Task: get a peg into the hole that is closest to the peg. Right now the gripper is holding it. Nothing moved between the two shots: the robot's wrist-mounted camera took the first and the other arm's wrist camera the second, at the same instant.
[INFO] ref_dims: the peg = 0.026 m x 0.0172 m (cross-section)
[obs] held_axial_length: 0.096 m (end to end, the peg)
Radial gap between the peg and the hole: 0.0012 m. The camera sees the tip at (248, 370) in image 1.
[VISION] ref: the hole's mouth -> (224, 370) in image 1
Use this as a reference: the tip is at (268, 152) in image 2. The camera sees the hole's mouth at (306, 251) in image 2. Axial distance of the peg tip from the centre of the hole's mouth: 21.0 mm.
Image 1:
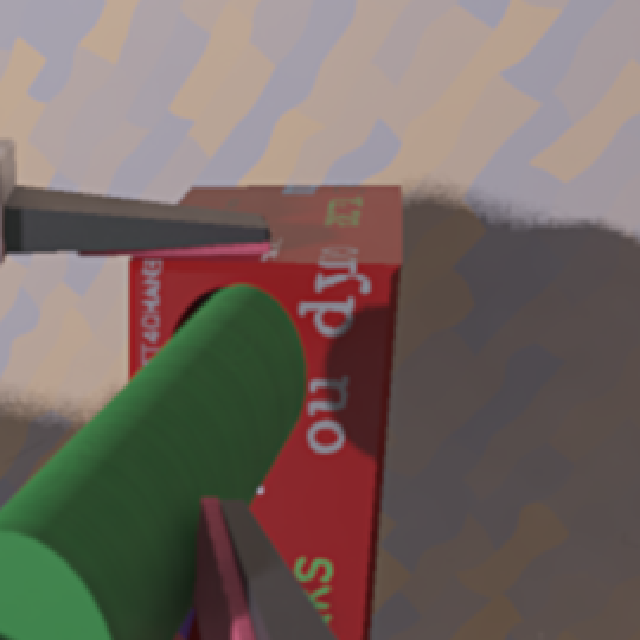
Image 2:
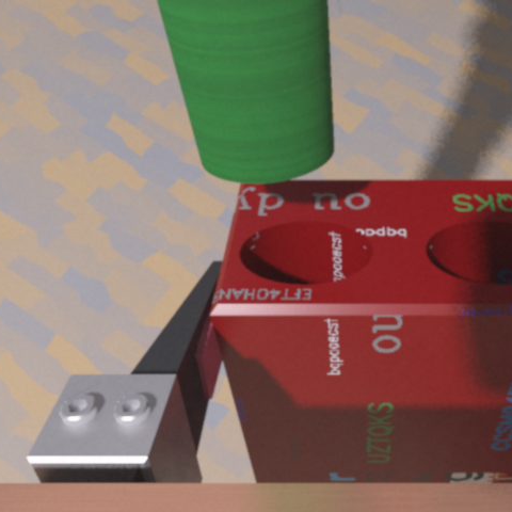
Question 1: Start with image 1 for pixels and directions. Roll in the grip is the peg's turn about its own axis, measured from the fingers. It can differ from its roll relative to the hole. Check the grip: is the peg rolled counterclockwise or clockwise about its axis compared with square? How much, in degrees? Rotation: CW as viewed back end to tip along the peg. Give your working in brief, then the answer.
Across its tip, its midline runs from (192, 375) to (306, 364)
Square in the fingers, that would run from (192, 364) to (306, 376)
So it's rolled about 12° counterclockwise
=> counterclockwise, 12°
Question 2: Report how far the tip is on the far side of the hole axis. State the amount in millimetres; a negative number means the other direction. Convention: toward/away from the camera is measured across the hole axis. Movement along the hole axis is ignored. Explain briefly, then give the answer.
Image 1: tip at (248, 370), hole at (224, 370)
Image 2: tip at (268, 152), hole at (306, 251)
Let g be the gap along the axis, d the offset away from image 1's camera, and s the offset to the right in image 1
s ≈ 3.4 mm
In image 1 it looks -1.3 mm out along the axis: 0.3 g + 0.95 d - 0.02 s = -1.3
In image 2 it looks 19.7 mm out along the axis: 0.73 g - 0.3 d + 0.62 s = 19.7
Solving: g = 20.9 mm, d = -7.9 mm
=> -7.9
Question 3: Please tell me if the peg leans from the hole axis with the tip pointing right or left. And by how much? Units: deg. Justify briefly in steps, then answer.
Tip at (248, 370)
50 mm back along its center line: (160, 487)
If it were straight, that would be at (204, 491)
The difference has a component of 42.9 px left
At about 8.59 px/mm, that's 42.9 / 8.59 = 5.0 mm
Its back end leans asin(5.0 / 50) = 6° that way, so its tip points right
=> right, 6°
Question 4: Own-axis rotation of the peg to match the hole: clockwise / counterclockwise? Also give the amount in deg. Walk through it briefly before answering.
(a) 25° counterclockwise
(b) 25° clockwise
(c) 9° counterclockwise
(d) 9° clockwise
Across its tip, its midline runs from (192, 375) to (306, 364)
Matched to the hole, that would run from (192, 366) to (306, 374)
So it's rolled about 9° counterclockwise
=> d
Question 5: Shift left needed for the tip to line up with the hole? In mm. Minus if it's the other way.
+3.4
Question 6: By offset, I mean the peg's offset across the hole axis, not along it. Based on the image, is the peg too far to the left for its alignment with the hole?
No
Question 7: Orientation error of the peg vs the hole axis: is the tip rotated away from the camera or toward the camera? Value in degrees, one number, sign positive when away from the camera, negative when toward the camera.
-2
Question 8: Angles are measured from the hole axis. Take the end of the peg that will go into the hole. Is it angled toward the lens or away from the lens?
Toward the lens
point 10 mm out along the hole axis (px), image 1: (217, 388)
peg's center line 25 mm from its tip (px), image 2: (249, 33)
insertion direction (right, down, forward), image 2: [0.00, 0.70, 0.71]
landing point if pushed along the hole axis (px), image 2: (278, 233)
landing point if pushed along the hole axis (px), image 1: (261, 333)
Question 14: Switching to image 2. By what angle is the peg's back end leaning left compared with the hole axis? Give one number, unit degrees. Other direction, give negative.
+1
